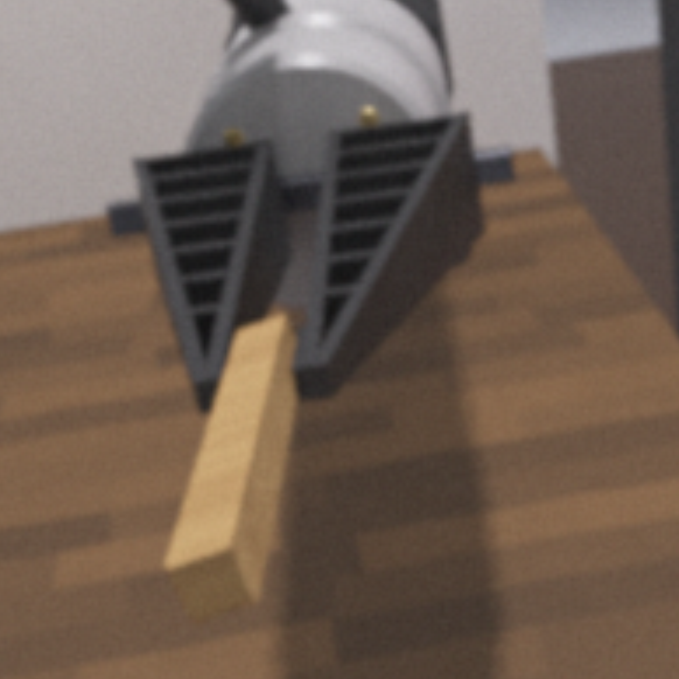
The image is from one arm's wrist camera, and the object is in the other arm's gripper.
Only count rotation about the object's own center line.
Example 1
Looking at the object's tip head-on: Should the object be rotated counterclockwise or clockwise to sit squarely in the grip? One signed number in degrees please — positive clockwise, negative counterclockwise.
13

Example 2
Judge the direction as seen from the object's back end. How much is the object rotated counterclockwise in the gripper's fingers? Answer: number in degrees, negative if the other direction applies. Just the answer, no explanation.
-13
